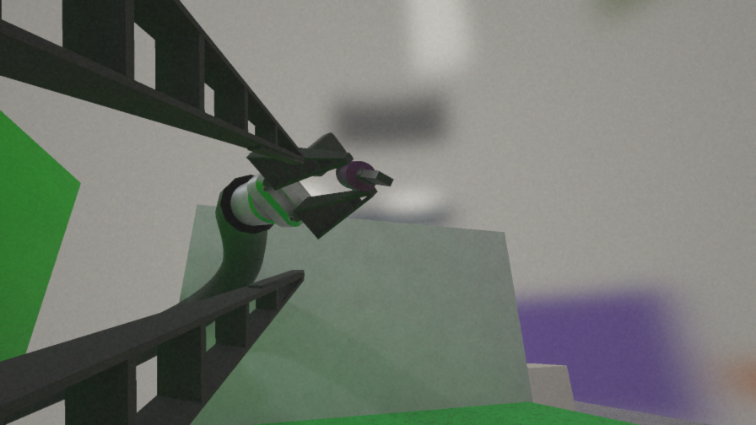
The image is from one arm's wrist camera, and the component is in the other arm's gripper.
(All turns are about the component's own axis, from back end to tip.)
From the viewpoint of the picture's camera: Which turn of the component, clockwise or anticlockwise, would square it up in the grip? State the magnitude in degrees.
clockwise, 25°
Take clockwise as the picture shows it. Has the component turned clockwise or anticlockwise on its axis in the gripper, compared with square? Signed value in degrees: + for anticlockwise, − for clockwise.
25
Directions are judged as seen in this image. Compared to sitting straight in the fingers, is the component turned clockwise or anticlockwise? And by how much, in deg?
anticlockwise, 25°
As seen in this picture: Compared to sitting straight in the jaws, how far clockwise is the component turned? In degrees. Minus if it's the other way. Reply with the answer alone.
-25
